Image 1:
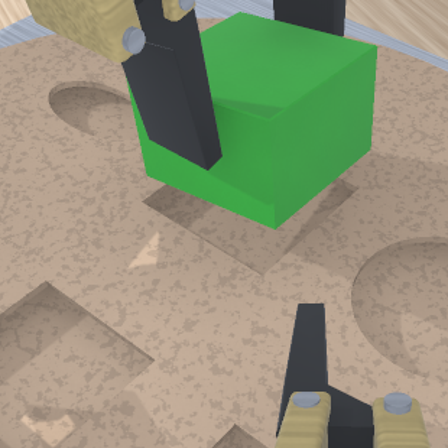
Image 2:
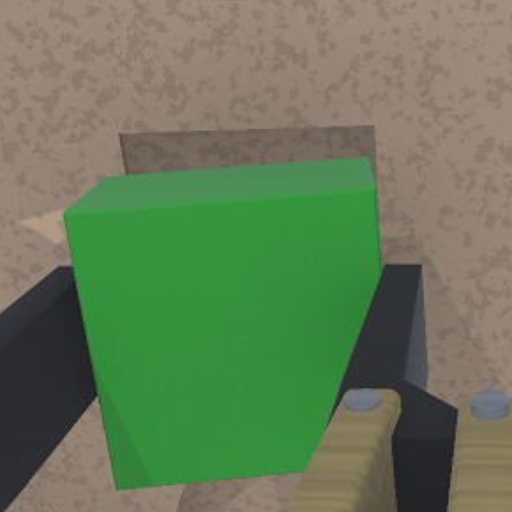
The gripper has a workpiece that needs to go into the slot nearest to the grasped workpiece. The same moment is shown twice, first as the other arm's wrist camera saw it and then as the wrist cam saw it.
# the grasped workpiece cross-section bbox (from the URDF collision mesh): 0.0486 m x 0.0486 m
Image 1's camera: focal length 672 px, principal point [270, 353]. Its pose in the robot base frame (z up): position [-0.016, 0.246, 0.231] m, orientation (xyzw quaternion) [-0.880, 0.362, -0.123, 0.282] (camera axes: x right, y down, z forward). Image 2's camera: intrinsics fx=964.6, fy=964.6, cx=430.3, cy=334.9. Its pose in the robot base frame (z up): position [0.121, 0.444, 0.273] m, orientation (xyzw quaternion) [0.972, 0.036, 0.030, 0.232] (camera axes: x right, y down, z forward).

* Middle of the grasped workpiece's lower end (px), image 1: [259, 163]
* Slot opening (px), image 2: [259, 248]
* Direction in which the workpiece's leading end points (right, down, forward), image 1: [0.05, 0.68, 0.73]
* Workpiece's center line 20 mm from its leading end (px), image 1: [255, 101]
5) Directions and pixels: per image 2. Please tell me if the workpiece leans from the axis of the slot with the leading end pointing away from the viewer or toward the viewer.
Away
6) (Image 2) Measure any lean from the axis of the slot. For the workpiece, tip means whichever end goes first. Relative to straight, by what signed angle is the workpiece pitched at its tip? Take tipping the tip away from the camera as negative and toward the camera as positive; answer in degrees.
-8°
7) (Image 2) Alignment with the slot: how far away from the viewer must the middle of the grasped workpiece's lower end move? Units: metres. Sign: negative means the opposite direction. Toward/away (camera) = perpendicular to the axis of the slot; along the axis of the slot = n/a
-0.0030
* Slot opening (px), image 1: [251, 194]
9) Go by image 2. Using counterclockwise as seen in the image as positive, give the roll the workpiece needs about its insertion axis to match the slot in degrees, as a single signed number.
-2
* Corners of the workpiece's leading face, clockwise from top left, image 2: [106, 176], [368, 156], [387, 392], [148, 415]
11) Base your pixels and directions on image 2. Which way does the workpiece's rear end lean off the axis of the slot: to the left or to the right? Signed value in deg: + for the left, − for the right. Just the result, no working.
-1
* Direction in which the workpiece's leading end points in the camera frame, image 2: [-0.10, -0.33, 0.94]
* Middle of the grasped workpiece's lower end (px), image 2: [254, 290]
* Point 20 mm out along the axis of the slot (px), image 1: [250, 143]
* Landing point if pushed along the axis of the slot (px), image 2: [262, 262]
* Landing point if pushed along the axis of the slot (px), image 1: [259, 198]
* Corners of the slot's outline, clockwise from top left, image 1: [141, 201], [242, 128], [359, 188], [262, 275]
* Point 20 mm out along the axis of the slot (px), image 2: [247, 287]
